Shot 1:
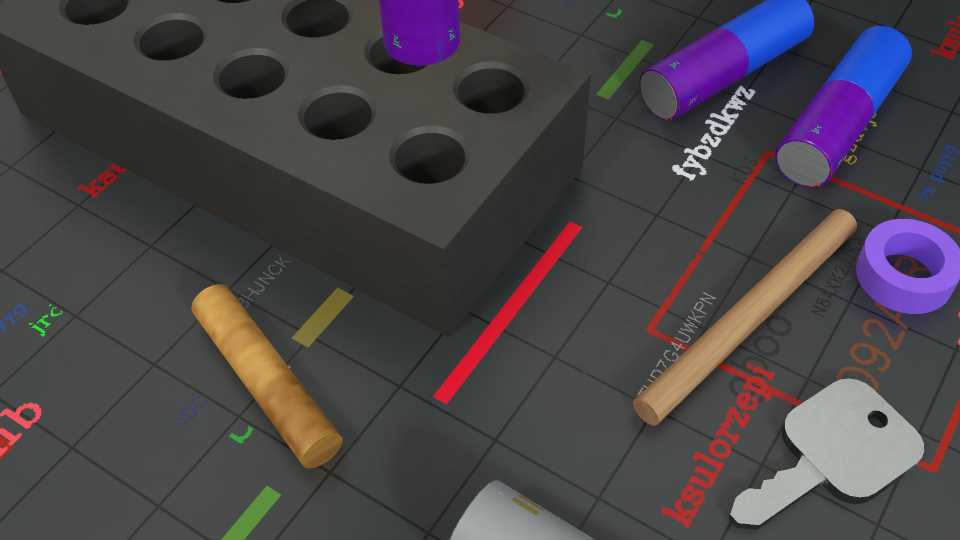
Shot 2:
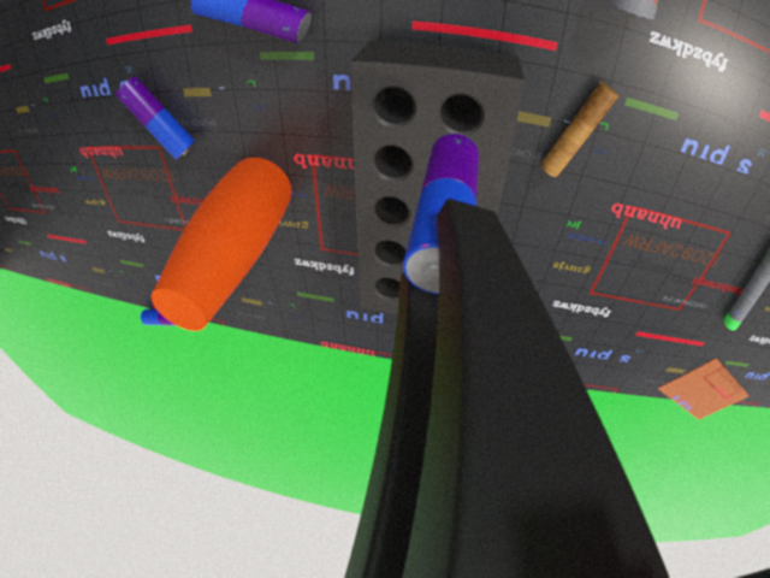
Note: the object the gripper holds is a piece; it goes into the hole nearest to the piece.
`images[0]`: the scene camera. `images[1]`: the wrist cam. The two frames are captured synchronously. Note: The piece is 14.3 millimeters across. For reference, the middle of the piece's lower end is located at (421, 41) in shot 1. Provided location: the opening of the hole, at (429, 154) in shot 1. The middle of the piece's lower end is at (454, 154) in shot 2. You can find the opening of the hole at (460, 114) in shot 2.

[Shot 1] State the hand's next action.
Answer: It's lined up and straight, so slide it straight in.
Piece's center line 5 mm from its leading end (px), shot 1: (420, 20)
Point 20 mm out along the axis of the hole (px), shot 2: (457, 139)
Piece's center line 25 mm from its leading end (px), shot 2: (447, 202)
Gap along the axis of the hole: 29.9 mm
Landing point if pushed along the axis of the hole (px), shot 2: (460, 114)
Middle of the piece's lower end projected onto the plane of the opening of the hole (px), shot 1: (429, 153)
